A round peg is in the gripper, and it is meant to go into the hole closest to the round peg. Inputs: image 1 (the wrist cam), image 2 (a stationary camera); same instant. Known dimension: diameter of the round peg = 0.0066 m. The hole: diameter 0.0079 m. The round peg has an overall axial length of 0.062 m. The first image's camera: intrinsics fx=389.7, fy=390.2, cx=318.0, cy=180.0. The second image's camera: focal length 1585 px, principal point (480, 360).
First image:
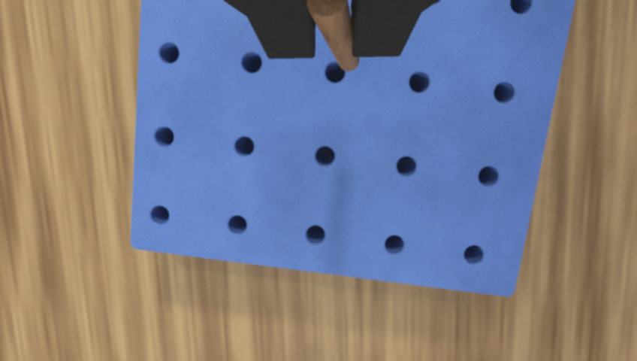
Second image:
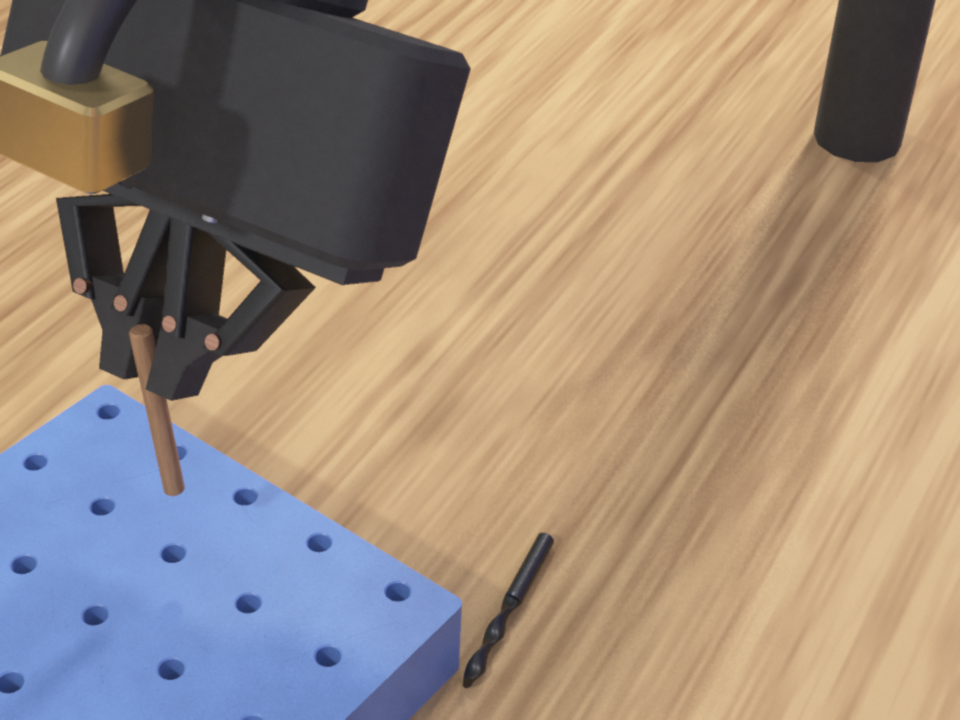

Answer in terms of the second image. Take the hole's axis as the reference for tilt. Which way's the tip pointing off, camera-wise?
Toward the camera.
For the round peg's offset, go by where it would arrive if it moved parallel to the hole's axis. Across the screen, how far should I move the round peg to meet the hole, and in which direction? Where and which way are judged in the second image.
2.9 mm to the left
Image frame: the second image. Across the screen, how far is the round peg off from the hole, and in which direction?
2.9 mm to the right
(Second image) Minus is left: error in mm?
2.9 mm
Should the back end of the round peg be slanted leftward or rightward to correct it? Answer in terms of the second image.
It should be slanted rightward.
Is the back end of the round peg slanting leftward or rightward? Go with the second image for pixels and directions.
It slants leftward.
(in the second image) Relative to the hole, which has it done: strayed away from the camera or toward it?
toward
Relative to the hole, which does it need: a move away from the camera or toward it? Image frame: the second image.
away
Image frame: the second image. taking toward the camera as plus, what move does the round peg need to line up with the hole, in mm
-3.1 mm
